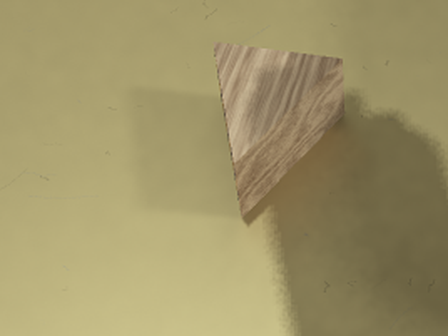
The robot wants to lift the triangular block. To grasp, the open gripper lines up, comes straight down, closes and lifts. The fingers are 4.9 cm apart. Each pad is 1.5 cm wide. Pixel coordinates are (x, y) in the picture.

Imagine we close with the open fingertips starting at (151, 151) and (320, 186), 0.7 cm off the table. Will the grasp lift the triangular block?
Yes.
